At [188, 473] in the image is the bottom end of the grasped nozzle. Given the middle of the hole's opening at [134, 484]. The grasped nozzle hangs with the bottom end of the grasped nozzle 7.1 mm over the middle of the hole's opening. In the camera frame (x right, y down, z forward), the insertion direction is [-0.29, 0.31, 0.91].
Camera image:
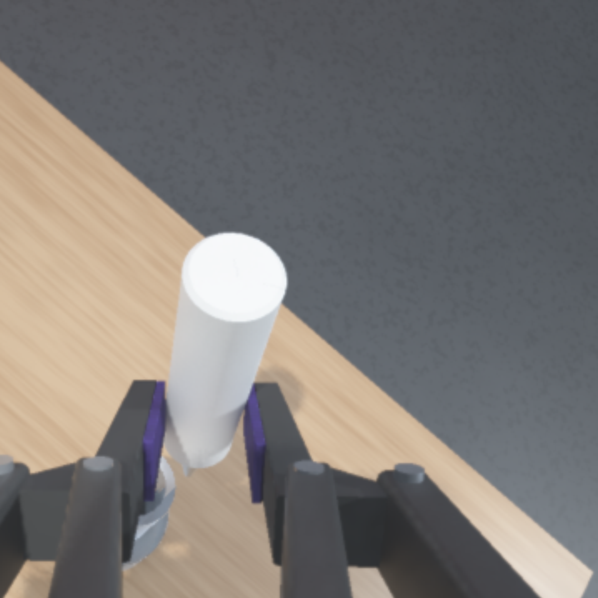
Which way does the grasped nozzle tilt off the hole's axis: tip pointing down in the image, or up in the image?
Down
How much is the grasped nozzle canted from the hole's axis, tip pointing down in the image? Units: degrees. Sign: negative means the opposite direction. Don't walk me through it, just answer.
4
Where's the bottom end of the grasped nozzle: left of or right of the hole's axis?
Right
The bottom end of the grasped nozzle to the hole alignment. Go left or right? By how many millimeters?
13 mm left
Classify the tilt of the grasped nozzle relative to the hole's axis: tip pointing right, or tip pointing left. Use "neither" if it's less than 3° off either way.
Right
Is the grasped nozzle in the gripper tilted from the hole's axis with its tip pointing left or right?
Right
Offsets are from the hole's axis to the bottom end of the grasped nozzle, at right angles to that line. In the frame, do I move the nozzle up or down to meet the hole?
down
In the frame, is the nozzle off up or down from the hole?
up
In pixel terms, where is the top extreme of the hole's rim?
[135, 453]
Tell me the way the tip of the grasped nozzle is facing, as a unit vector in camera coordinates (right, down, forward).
[-0.10, 0.38, 0.92]
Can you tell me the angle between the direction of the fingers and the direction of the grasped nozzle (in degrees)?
43
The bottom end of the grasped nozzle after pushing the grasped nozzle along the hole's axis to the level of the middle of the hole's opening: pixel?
[181, 479]
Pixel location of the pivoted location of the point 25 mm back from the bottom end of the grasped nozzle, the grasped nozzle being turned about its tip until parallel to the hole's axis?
[215, 445]
